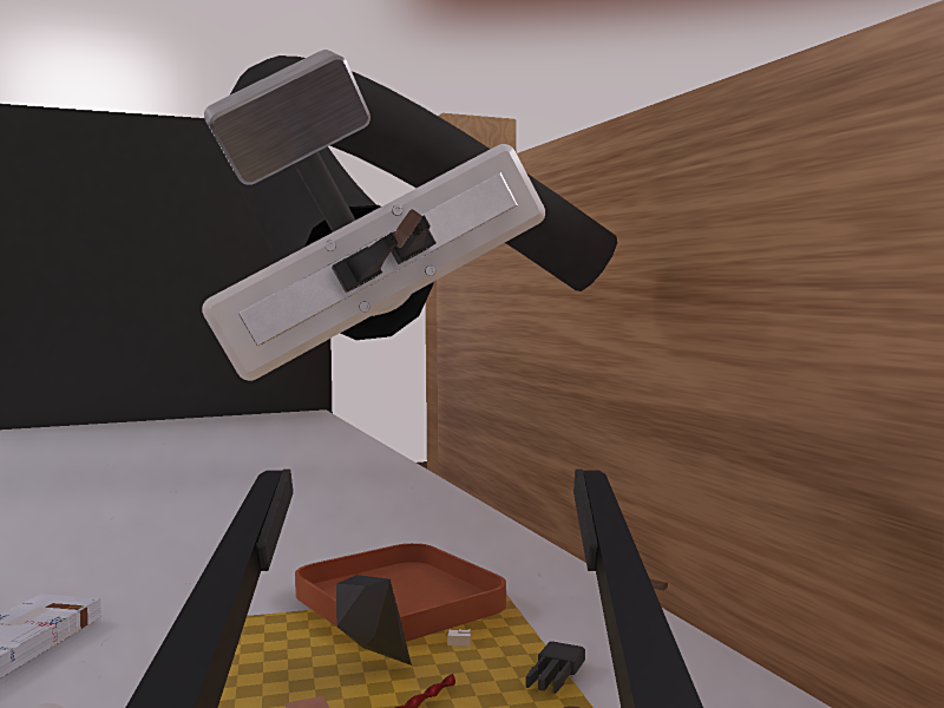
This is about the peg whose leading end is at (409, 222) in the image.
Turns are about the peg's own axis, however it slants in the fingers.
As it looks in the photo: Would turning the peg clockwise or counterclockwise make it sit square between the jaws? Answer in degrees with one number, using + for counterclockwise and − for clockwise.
-25.7

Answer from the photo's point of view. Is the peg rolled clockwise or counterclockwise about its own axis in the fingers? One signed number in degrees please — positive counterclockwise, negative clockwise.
25.7
